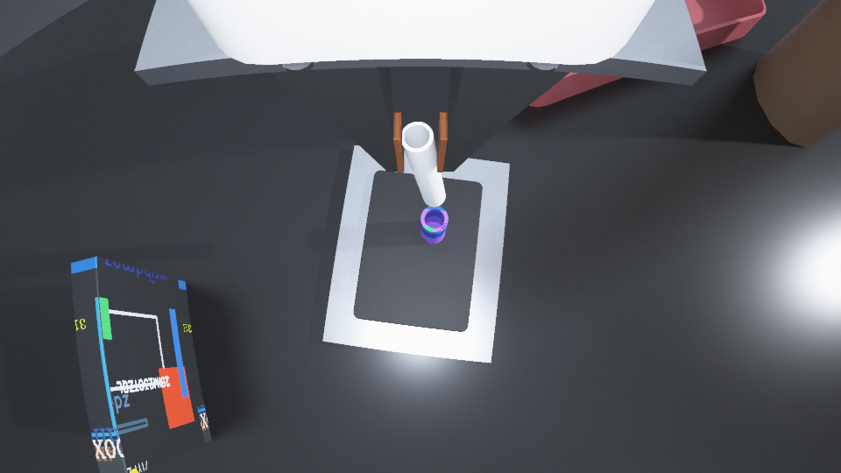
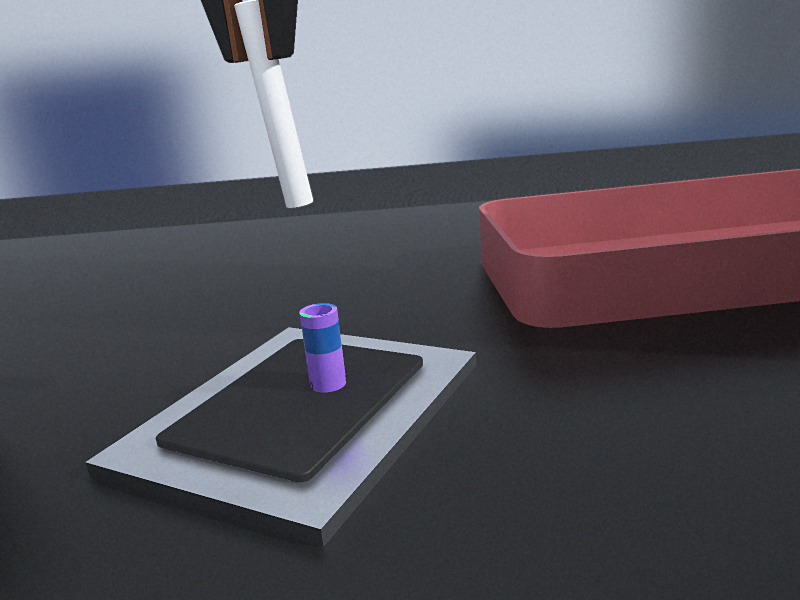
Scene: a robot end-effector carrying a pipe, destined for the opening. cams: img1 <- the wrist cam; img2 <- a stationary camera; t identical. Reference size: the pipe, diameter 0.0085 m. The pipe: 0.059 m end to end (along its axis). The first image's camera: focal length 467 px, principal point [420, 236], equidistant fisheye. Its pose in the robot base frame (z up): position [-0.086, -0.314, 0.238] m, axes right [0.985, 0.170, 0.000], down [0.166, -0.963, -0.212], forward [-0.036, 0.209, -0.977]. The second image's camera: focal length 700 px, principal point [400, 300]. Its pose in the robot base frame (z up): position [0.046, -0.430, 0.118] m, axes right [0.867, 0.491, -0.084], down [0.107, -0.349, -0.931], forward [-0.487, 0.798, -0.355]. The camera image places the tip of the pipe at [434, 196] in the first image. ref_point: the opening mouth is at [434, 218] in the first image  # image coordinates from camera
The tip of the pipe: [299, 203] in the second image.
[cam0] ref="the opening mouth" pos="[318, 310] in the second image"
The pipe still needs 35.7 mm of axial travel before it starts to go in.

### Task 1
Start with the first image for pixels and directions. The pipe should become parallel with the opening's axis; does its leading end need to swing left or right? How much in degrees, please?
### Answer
Left, 6 degrees
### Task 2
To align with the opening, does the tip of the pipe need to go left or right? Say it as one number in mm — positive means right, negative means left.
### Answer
1.1
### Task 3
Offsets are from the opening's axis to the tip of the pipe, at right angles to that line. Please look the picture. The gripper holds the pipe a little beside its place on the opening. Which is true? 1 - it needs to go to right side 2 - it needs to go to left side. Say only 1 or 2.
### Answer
1
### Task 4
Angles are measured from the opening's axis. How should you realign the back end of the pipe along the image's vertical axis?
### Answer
Tilt it up
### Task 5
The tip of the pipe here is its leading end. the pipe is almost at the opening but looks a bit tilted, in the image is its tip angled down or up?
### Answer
its tip is angled up.
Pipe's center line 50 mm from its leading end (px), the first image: [420, 148]
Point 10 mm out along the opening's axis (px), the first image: [435, 212]
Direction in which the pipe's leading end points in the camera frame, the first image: [0.10, 0.18, 0.98]
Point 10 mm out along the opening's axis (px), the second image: [314, 281]
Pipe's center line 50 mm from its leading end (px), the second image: [257, 34]
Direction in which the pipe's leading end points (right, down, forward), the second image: [0.19, 0.92, 0.35]
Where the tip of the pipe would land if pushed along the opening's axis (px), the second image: [314, 310]
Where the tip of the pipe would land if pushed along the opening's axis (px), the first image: [431, 219]
